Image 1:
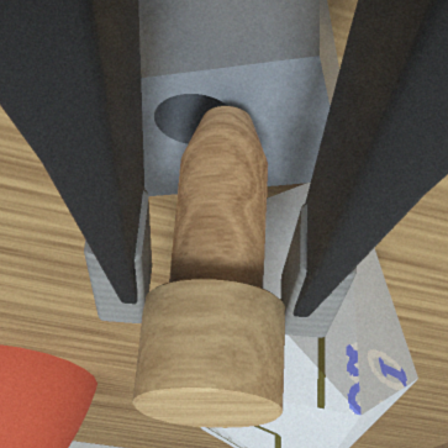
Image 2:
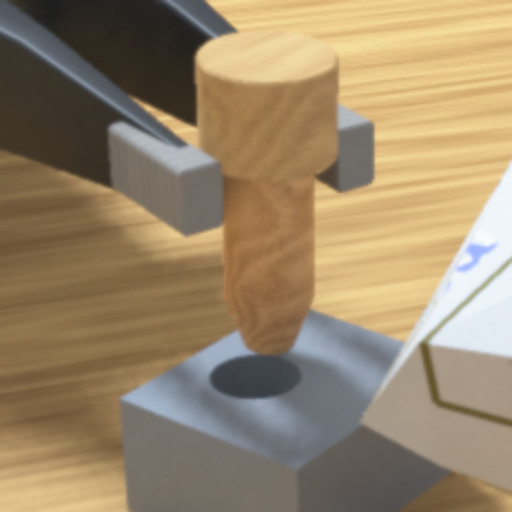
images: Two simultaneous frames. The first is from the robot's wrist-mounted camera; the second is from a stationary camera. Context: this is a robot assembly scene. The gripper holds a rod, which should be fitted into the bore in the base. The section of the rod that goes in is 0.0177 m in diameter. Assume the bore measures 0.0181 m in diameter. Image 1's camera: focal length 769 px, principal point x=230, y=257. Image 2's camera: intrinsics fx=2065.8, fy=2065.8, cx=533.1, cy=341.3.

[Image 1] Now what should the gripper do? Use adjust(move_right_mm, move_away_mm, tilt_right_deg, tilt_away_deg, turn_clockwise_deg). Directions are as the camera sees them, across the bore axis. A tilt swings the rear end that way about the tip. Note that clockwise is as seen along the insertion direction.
adjust(-6.7, 5.3, 0, -2, 0)
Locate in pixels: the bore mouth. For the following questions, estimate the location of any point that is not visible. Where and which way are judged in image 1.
x=195, y=120
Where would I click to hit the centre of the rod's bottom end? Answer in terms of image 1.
x=227, y=121
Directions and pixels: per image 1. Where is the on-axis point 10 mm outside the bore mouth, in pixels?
x=192, y=159
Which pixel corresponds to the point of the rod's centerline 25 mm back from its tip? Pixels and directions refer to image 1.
x=220, y=227
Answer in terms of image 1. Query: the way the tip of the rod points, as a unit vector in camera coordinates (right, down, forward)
[0.05, -0.90, 0.42]
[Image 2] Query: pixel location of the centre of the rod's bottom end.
x=269, y=342
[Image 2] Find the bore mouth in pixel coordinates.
x=255, y=376
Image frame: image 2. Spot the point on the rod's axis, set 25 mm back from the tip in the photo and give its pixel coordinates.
x=268, y=230
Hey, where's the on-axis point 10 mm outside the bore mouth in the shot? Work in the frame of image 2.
x=253, y=331
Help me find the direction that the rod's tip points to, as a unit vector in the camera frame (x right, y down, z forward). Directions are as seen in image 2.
[-0.06, 0.87, 0.50]
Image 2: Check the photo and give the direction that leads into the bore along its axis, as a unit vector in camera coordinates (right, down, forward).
[-0.03, 0.88, 0.48]
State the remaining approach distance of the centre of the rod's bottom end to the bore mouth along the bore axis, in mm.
3.3 mm
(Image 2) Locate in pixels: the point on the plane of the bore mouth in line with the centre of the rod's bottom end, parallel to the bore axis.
x=269, y=356
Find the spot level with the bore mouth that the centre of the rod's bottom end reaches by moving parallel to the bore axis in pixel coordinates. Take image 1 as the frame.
x=228, y=108
